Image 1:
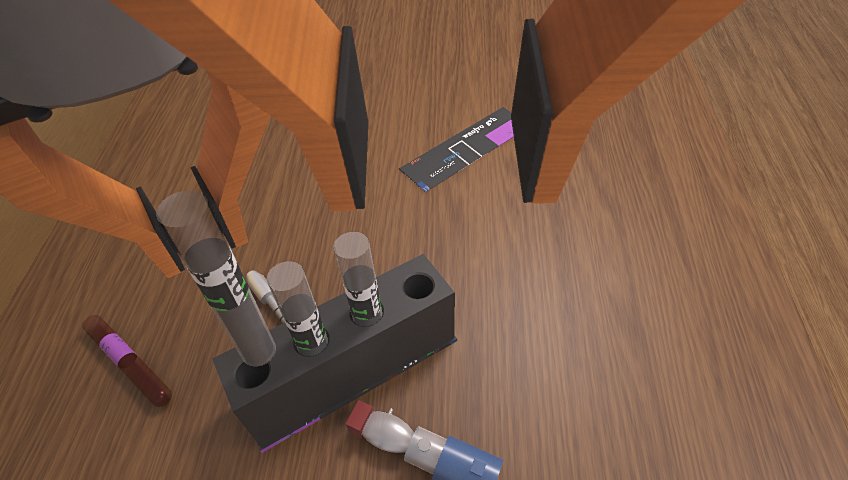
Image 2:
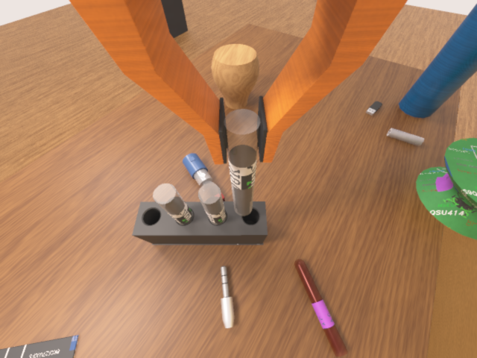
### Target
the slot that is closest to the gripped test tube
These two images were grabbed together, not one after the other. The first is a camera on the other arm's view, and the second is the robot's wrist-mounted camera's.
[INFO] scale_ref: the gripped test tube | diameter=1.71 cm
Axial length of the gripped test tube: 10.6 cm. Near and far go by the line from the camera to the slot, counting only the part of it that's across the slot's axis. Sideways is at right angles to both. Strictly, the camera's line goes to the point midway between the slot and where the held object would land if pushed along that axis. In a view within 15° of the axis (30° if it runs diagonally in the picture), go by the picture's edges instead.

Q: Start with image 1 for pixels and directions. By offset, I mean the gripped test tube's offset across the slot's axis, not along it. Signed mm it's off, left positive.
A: -8 mm
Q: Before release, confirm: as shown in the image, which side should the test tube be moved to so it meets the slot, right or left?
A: Left
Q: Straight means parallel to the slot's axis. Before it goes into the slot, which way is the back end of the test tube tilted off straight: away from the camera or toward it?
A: The back end is tilted 3° toward the camera.
